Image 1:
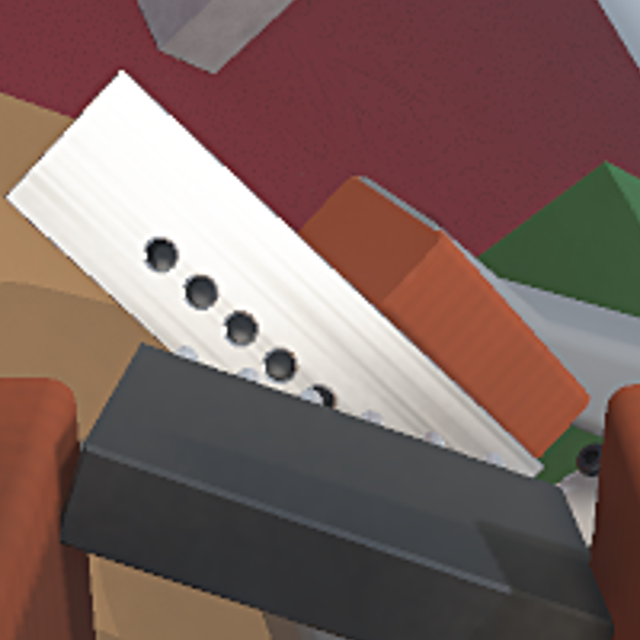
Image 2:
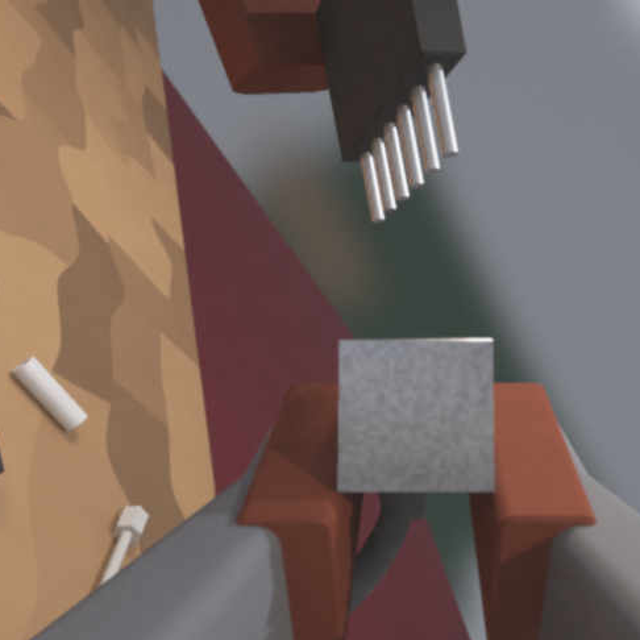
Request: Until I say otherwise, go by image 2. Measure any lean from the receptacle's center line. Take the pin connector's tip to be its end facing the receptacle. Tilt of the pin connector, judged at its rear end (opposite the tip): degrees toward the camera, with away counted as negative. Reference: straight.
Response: 6°

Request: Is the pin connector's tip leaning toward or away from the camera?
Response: It's leaning away from the camera.

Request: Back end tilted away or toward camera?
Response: toward

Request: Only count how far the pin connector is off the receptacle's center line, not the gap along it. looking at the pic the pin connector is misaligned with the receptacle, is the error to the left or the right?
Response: to the right

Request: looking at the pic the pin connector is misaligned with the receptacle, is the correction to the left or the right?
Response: to the left

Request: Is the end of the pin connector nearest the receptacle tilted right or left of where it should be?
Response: right

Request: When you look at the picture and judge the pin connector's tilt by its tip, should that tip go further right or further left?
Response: The tip should go further left.

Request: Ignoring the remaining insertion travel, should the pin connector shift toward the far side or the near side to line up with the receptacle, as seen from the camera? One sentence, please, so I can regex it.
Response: It should shift toward the far side.

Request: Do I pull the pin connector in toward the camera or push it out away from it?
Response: Push it out away from the camera, 8 mm.
